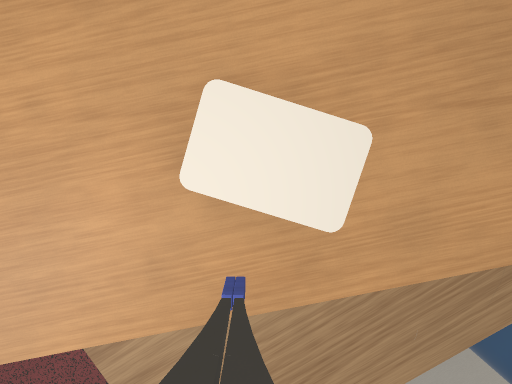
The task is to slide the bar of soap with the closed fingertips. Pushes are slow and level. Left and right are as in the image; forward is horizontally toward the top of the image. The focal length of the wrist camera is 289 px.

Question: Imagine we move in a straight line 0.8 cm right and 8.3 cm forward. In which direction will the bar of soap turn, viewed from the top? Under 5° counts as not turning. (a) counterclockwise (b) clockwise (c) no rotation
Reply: b
